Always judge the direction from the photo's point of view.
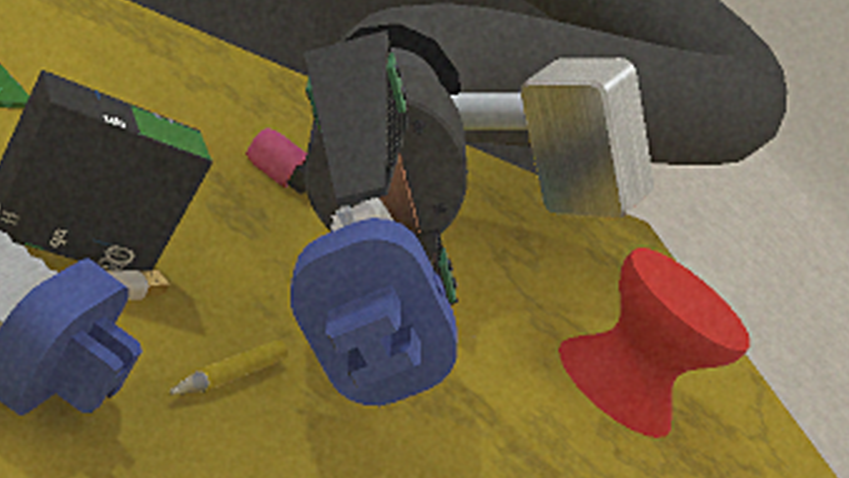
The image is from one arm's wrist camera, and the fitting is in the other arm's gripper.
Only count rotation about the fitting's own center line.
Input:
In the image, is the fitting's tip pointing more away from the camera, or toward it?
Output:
toward
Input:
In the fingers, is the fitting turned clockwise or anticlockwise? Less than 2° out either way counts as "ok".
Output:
anticlockwise
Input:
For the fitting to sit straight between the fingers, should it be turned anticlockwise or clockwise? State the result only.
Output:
clockwise
